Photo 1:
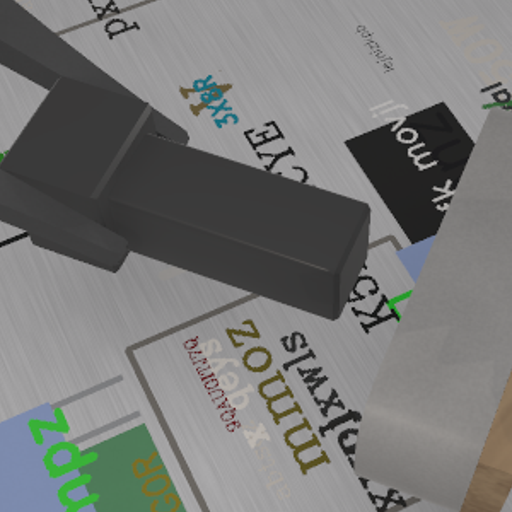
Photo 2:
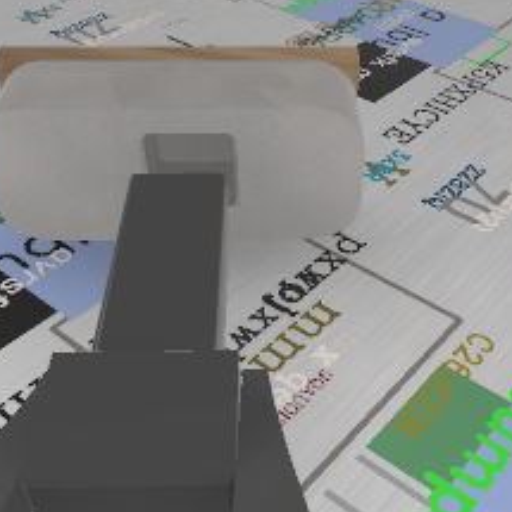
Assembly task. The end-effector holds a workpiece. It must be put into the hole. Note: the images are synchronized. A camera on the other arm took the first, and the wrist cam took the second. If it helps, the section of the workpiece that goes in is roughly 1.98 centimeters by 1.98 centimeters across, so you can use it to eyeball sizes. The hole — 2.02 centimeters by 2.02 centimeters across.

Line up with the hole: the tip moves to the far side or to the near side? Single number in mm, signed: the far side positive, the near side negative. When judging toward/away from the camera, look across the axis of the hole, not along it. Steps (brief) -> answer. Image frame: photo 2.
Photo 2: tip at (181, 209), hole at (191, 174)
Photo 1: tip at (354, 264), hole at (422, 295)
Let g be the gap along the axis, d the offset away from photo 2's camera, and s the offset to the right in photo 2
s ≈ -1.0 mm
In photo 2 it looks 7.7 mm out along the axis: 0.57 g + 0.82 d = 7.7
In photo 1 it looks 15.9 mm out along the axis: 0.99 g - 0.1 d + 0.04 s = 15.9
Solving: g = 15.9 mm, d = -1.7 mm
So: 1.7
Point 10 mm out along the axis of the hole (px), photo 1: (378, 280)
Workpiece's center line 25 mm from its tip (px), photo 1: (248, 229)
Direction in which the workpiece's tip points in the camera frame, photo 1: [0.93, 0.34, -0.18]
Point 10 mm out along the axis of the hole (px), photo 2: (187, 199)
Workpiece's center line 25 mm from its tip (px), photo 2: (171, 288)
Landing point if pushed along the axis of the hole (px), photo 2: (187, 167)
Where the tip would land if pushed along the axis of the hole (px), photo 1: (424, 288)
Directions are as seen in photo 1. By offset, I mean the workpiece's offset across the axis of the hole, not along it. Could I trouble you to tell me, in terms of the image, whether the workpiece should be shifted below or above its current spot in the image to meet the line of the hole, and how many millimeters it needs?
Below, 1.5 mm
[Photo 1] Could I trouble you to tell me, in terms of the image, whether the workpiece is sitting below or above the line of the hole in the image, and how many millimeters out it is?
Above, 1.5 mm
